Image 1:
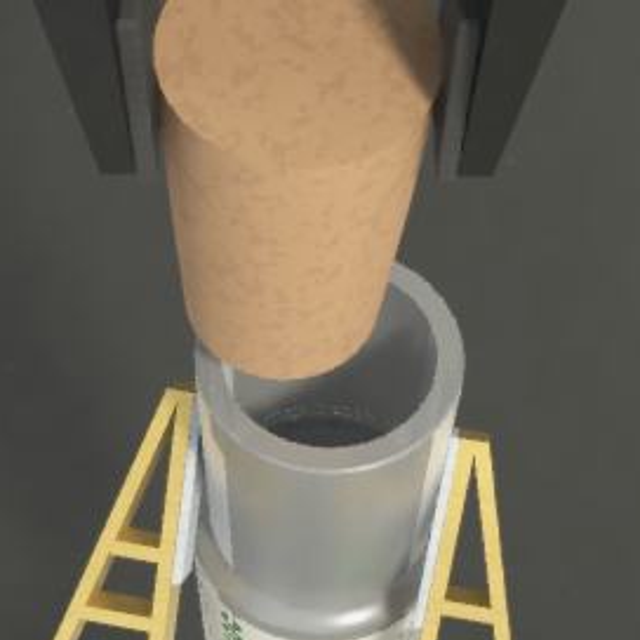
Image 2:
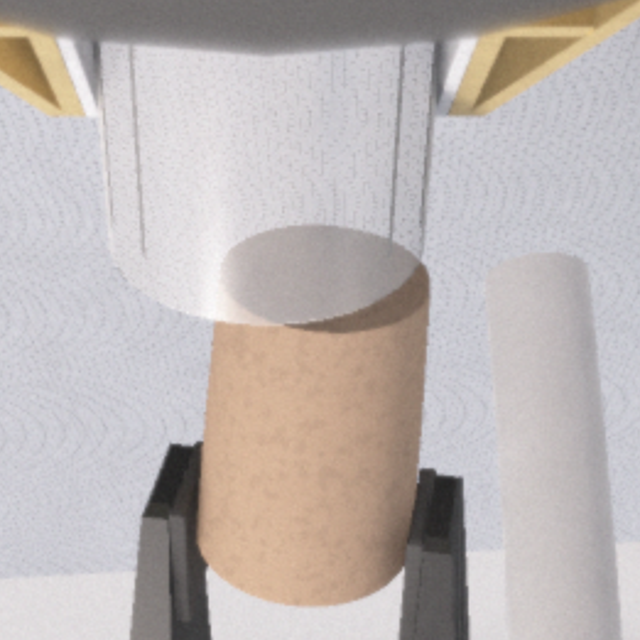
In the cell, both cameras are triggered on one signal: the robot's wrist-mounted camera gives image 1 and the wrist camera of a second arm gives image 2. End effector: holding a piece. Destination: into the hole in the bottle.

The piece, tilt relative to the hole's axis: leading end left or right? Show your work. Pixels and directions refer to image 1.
Leading end at (282, 295)
30 mm back along its center line: (294, 115)
If it were straight, that would be at (282, 108)
The difference has a component of 12.5 px right
At about 9.74 px/mm, that's 12.5 / 9.74 = 1.3 mm
Its tail end leans asin(1.3 / 30) = 2° that way, so its leading end points left
Final answer: left

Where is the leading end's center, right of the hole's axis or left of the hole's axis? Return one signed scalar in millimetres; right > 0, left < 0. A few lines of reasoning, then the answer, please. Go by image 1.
Leading end at (282, 295), hole at (329, 354)
Gap along the axis ≈ 6.3 mm
Pushed straight in, it lands at (282, 326)
Its miss has a component of 47.7 px left
Scale that way ≈ 7.83 px/mm
Offset = 47.7 / 7.83 = 6.1 mm
Final answer: -6.1

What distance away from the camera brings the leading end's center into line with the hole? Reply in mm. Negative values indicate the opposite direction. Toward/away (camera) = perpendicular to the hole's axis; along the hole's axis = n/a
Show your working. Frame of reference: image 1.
Image 1: leading end at (282, 295), hole at (329, 354)
Image 2: leading end at (325, 275), hole at (266, 240)
Let g be the gap along the axis, d the offset away from image 1's camera, and s the offset to the right in image 1
s ≈ -6.1 mm
In image 1 it looks 6.8 mm out along the axis: 0.58 g + 0.81 d + 0.02 s = 6.8
In image 2 it looks 4.0 mm out along the axis: 0.87 g - 0.49 d - 0.09 s = 4.0
Solving: g = 6.3 mm, d = 4.1 mm
Final answer: -4.1

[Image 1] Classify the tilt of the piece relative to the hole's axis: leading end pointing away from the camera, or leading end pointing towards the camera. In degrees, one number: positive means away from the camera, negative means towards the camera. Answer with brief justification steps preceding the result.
Leading end at (282, 295)
30 mm back along its center line: (294, 115)
If it were straight, that would be at (282, 108)
The difference has a component of 6.6 px towards the camera
At about 7.59 px/mm, that's 6.6 / 7.59 = 0.9 mm
Its tail end leans asin(0.9 / 30) = 2° that way, so its leading end points away from the camera
Final answer: 2

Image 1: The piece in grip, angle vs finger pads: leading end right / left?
left
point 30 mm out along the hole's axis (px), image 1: (338, 184)
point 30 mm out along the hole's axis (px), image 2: (266, 456)
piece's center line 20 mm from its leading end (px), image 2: (313, 419)
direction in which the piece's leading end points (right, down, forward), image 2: [0.05, -0.75, -0.66]
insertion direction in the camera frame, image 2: [0.00, -0.74, -0.68]
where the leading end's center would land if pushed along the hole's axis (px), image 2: (327, 226)
